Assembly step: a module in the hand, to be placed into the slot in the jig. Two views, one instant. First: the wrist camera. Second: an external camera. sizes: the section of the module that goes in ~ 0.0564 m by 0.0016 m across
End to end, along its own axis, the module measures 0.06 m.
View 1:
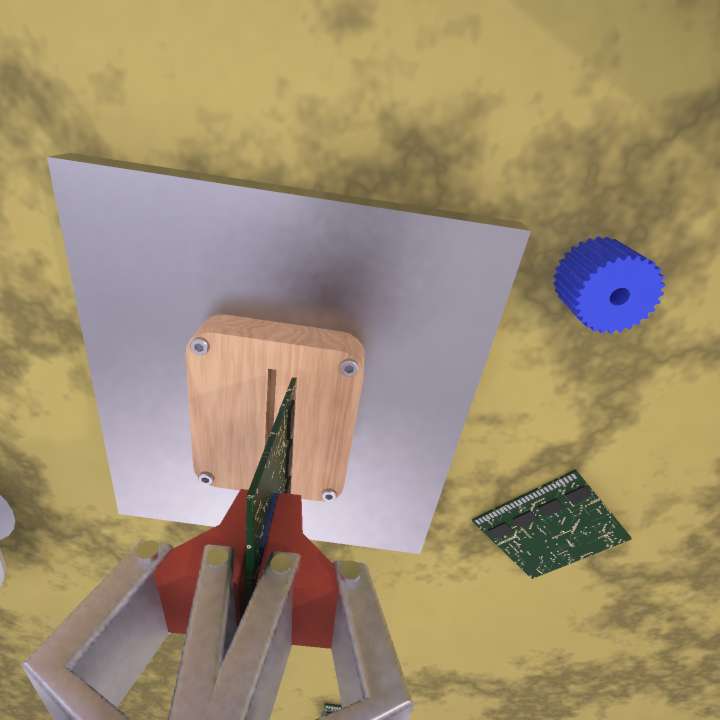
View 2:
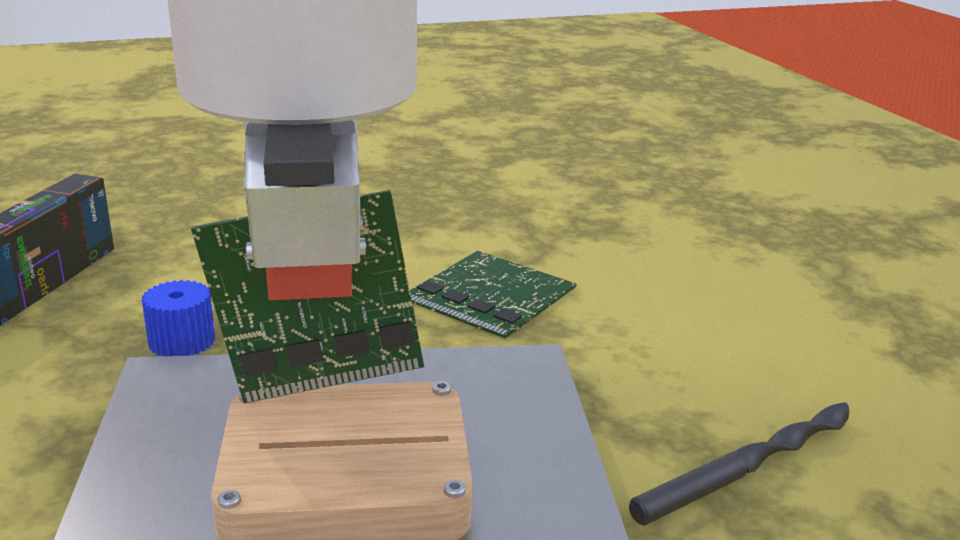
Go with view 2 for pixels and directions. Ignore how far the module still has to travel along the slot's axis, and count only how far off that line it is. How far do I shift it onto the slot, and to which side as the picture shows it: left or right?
5.3 mm to the right
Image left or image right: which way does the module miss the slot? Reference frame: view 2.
Image left
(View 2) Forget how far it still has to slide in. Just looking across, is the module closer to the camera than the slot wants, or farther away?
farther away
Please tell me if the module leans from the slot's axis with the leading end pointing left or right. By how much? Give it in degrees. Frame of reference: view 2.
Right, 9°
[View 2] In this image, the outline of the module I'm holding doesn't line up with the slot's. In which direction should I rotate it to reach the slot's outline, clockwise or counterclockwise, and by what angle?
Clockwise, 3°.
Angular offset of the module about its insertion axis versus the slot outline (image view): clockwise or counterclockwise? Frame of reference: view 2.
counterclockwise
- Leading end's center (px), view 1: (290, 450)
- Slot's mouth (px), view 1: (269, 432)
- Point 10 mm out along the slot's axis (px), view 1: (263, 450)
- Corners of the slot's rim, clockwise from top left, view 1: (268, 368), (276, 369), (270, 485), (262, 484)
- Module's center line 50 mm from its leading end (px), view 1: (259, 563)
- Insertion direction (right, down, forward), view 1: [0.05, -0.51, 0.86]
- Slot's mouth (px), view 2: (354, 442)
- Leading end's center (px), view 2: (334, 384)
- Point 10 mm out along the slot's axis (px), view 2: (353, 415)
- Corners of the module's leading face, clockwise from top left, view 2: (246, 400), (421, 365), (422, 368), (246, 403)
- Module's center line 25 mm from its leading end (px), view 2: (317, 315)
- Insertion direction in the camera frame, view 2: [-0.03, 0.89, 0.45]
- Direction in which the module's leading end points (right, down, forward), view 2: [0.13, 0.88, 0.46]
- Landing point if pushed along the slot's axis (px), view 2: (336, 422)
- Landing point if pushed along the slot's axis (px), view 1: (297, 424)
